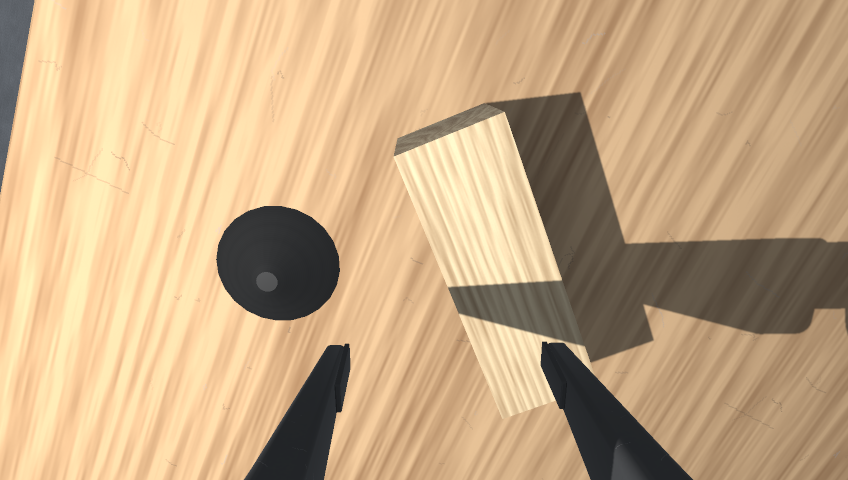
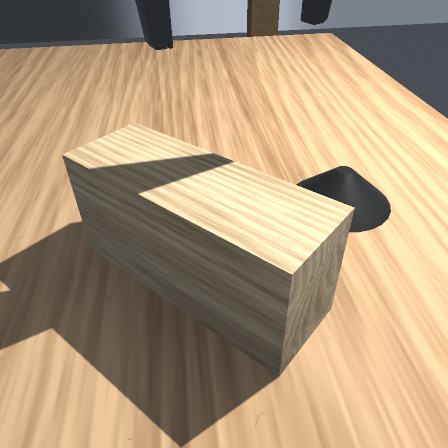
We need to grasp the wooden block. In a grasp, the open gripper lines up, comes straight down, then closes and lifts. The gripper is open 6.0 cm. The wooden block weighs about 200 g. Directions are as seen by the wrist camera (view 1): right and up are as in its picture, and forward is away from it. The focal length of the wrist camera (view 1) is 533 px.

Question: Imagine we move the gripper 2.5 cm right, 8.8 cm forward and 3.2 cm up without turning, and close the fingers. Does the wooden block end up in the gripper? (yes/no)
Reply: yes

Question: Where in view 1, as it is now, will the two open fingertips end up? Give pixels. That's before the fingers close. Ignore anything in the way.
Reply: (428, 248) and (553, 247)

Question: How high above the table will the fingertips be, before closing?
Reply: 1.9 cm

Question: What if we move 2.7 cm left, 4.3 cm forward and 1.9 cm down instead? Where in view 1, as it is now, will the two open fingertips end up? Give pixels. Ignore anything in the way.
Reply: (296, 379) and (448, 377)

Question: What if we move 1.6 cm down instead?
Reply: (350, 405) and (541, 403)
